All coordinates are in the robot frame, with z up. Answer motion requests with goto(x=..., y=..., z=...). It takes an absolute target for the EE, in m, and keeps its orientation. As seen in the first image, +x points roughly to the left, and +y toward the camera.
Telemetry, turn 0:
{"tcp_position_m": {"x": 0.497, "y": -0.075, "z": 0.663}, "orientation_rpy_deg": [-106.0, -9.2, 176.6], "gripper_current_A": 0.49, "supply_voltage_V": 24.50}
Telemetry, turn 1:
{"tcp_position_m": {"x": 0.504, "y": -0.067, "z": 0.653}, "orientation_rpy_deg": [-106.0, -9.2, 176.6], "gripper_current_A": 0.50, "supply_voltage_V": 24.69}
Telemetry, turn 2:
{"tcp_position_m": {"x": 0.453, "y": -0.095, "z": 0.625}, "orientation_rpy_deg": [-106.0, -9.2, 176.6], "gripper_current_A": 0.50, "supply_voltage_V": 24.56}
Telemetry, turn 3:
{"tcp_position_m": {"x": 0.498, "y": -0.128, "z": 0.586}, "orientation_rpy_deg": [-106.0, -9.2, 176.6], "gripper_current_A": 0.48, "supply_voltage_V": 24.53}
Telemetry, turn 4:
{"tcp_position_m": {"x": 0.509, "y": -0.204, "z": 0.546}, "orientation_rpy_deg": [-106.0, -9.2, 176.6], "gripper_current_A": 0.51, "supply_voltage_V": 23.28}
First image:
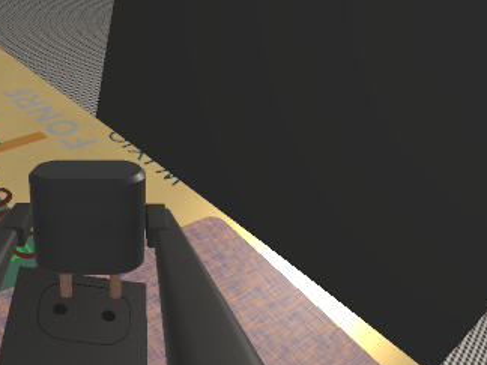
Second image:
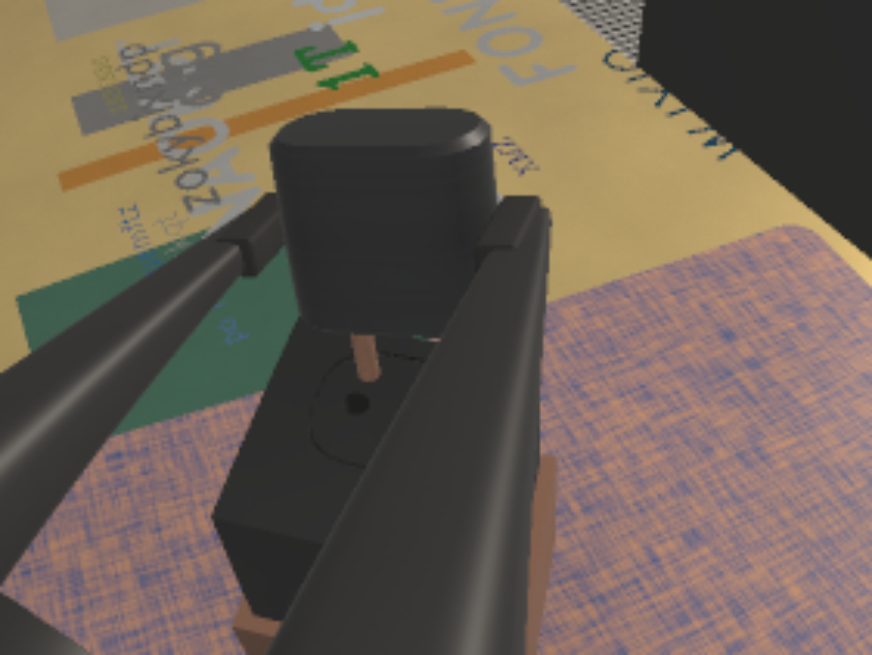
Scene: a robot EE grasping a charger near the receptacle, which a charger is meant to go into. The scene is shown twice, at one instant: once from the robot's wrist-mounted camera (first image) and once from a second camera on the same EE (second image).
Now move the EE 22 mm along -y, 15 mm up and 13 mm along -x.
goto(x=0.496, y=-0.226, z=0.561)
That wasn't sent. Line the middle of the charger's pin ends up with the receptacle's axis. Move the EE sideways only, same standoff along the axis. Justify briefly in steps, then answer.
Now at {"x": 0.509, "y": -0.204, "z": 0.546}
Move by {"x": 0.002, "y": 0.005, "z": 0.000}
x: 0.509 + 0.002 = 0.511
y: -0.204 + 0.005 = -0.199
z: 0.546 + 0.000 = 0.546
=> goto(x=0.511, y=-0.199, z=0.546)
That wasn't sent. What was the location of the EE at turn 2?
{"x": 0.453, "y": -0.095, "z": 0.625}
